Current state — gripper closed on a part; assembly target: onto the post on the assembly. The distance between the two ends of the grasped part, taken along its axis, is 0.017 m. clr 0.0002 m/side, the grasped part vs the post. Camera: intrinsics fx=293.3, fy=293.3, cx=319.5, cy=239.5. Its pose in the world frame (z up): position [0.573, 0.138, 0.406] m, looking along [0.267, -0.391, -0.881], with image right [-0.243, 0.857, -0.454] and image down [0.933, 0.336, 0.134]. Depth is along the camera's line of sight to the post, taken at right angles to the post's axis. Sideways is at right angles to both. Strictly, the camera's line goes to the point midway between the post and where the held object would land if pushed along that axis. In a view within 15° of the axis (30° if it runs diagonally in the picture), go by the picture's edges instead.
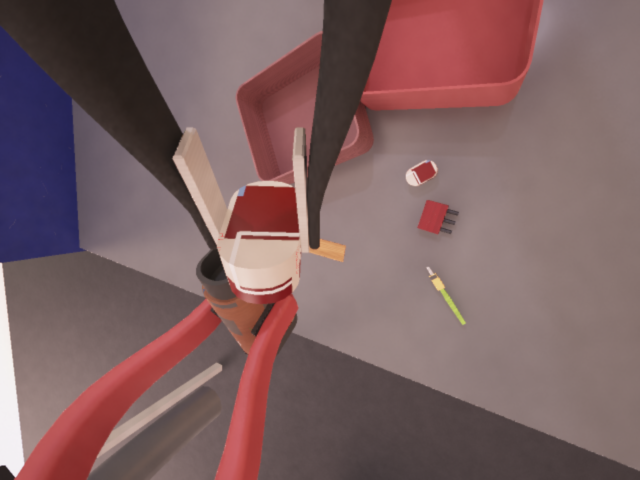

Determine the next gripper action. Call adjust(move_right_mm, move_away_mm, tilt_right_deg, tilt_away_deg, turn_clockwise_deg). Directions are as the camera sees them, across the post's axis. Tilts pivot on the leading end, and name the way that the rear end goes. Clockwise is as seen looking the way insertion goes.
adjust(-10.6, 15.9, -7, 2, 28)
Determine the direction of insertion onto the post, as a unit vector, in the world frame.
[0.80, 0.00, -0.61]
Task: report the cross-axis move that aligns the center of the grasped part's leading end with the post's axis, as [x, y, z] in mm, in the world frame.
[0.0, -19.1, 0.0]
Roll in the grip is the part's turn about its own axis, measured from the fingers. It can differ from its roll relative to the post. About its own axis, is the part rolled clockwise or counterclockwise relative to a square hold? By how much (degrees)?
0°
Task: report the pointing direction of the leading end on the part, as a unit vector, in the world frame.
[0.84, -0.09, -0.54]
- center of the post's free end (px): [233, 250]
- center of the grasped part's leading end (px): [268, 256]
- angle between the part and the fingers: 8°
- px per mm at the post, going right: 2.7
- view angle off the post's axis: 44°
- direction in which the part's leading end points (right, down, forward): [-0.04, 0.68, 0.73]
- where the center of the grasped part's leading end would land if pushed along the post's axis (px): [272, 269]
